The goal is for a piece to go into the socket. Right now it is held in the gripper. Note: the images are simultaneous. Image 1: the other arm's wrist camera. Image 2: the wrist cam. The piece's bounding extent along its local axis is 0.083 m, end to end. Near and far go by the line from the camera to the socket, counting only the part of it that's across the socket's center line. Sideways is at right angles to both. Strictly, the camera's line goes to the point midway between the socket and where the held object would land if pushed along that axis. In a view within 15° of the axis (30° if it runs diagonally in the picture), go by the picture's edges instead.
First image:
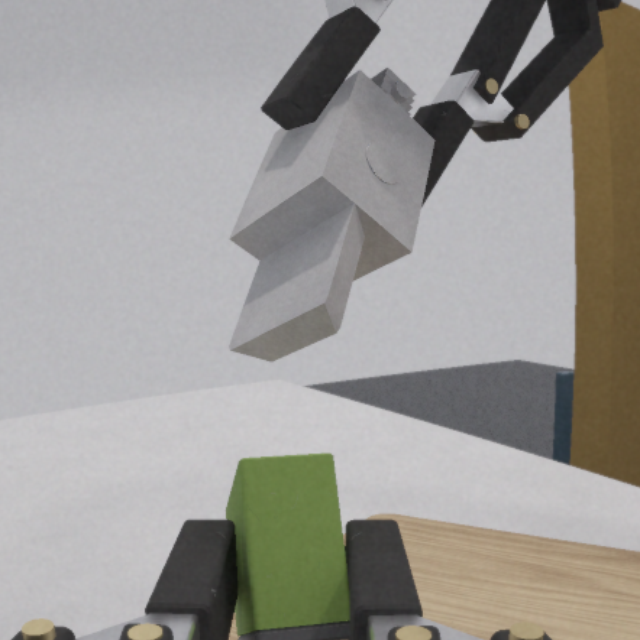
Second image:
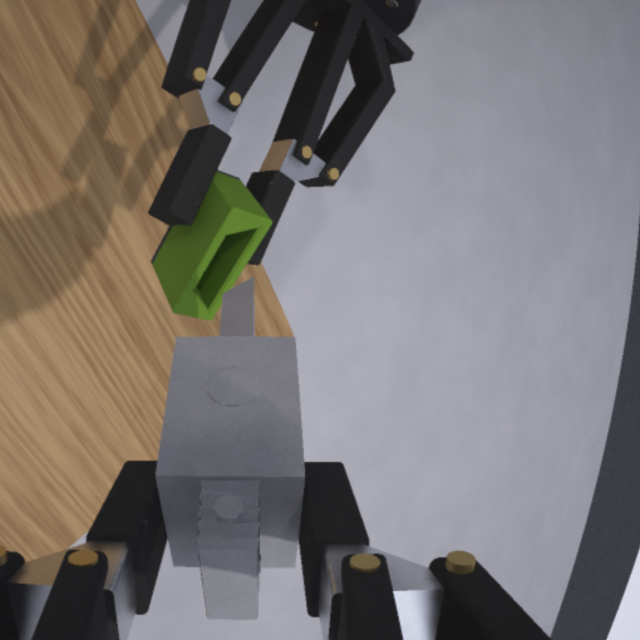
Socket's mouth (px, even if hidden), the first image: (272, 484)
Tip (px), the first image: (288, 338)
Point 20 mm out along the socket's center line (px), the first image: (262, 389)
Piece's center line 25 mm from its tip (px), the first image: (315, 251)
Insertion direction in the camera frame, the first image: [0.11, 0.96, -0.25]
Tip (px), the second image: (239, 323)
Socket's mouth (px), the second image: (221, 268)
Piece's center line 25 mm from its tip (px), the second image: (237, 382)
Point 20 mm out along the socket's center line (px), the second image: (242, 305)
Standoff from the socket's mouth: 3.1 cm
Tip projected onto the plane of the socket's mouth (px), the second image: (206, 263)
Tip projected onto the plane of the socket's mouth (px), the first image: (303, 482)

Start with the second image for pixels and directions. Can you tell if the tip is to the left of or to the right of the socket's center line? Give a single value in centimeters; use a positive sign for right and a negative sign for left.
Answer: -0.4

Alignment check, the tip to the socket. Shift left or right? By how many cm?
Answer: 0.4 cm right

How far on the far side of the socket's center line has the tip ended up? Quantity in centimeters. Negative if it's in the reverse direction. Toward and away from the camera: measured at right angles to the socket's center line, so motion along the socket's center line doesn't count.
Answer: -0.5

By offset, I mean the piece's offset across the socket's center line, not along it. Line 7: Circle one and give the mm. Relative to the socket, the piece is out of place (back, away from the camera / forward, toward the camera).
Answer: Forward, toward the camera, 5 mm

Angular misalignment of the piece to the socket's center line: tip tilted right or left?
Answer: Right

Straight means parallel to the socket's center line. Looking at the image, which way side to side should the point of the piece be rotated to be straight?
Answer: Left

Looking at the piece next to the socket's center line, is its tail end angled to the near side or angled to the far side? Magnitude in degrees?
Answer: 13° to the near side

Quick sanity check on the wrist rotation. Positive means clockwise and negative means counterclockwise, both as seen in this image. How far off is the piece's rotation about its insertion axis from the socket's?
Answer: -31°

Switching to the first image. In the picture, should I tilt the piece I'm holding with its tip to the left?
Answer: No
